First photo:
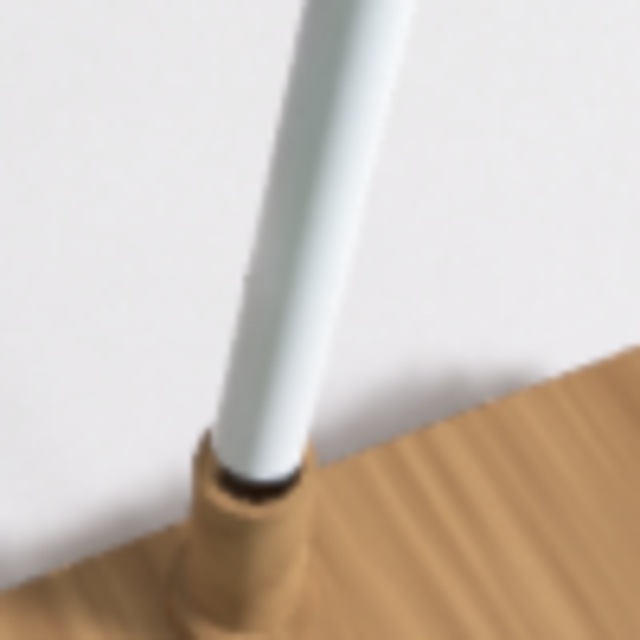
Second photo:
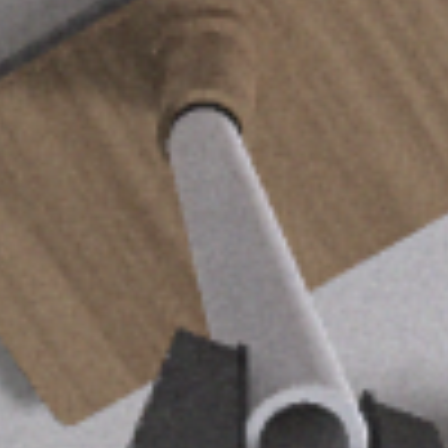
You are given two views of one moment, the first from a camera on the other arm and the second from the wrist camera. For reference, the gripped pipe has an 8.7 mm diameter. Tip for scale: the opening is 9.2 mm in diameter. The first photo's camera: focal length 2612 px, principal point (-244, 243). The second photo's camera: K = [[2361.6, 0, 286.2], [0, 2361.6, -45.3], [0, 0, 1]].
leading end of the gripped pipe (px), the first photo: (256, 444)
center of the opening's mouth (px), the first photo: (255, 463)
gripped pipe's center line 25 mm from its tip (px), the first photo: (298, 261)
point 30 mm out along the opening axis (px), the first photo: (272, 288)
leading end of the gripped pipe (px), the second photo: (204, 145)
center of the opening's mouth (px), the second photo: (205, 135)
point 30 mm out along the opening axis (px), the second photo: (196, 224)
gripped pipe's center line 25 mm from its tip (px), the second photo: (215, 179)
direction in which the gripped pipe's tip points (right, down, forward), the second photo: [-0.08, -0.07, 0.99]
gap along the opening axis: 4 mm
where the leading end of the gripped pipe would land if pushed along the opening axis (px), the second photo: (205, 135)
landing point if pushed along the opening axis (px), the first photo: (254, 463)
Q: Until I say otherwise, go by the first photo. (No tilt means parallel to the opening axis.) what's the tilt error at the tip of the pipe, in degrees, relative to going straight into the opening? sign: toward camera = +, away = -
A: +11°
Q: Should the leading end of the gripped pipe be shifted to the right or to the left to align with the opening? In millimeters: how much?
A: 0 mm
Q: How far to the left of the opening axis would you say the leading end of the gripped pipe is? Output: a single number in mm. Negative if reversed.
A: 0
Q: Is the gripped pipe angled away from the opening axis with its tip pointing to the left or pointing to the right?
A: left
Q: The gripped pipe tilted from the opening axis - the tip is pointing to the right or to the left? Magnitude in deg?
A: 5 degrees left
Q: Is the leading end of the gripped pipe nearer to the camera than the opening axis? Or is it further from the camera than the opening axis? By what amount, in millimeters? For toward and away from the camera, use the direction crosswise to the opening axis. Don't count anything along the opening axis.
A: 0 mm
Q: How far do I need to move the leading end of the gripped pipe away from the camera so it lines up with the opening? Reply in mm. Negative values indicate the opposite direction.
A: 0
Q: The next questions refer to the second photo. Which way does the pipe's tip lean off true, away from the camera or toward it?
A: Away
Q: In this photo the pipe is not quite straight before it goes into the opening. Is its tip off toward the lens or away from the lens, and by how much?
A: Away from the lens, 11°
